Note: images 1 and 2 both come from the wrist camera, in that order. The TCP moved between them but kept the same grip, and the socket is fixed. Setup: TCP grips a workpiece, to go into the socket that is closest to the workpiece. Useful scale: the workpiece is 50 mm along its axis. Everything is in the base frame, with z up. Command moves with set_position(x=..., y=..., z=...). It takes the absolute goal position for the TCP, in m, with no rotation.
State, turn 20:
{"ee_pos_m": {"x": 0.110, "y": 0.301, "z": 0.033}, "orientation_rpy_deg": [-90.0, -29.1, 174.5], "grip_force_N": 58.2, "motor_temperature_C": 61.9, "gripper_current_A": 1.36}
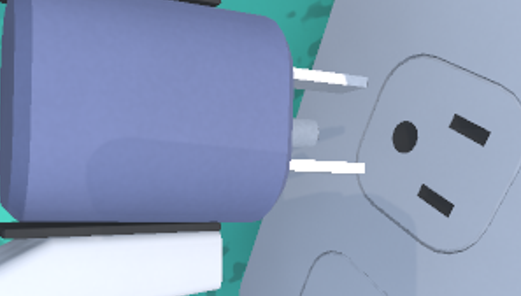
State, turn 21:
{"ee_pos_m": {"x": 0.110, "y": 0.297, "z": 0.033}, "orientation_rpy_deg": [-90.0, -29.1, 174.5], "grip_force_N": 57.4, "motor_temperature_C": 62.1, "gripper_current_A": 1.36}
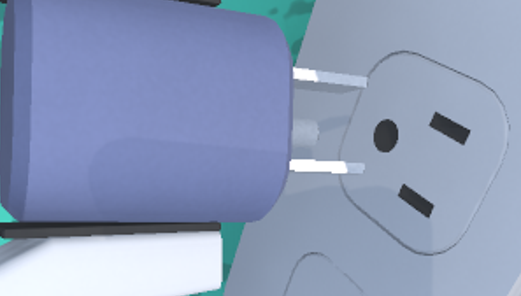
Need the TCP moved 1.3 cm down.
set_position(x=0.110, y=0.297, z=0.020)
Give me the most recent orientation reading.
[-90.0, -29.1, 174.5]
